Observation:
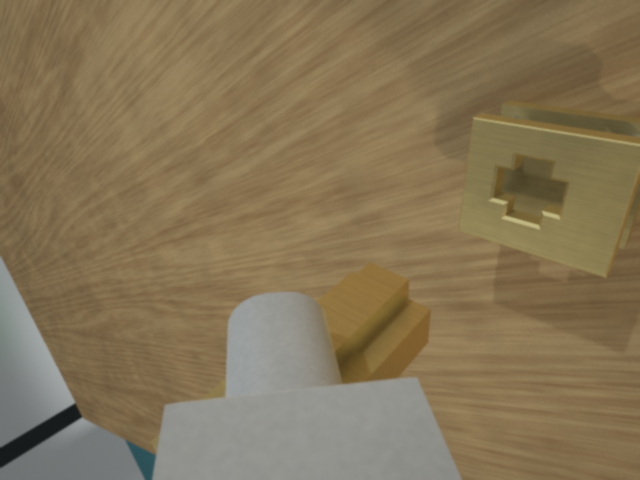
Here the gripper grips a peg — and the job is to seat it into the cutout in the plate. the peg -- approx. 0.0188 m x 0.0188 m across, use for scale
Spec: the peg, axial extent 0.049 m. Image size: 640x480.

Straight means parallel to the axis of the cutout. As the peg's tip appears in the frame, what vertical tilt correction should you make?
Tip tilted down
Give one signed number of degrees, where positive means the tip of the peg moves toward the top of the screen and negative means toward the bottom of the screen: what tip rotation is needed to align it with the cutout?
-7.4
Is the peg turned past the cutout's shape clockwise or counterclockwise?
clockwise
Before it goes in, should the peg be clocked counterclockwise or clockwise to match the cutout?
counterclockwise
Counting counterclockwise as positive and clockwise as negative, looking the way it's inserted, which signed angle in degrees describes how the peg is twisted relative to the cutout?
-2.1°
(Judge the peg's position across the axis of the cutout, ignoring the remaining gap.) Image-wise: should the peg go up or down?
Up
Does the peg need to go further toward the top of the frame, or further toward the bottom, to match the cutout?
Further toward the top
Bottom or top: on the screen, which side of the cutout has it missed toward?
bottom
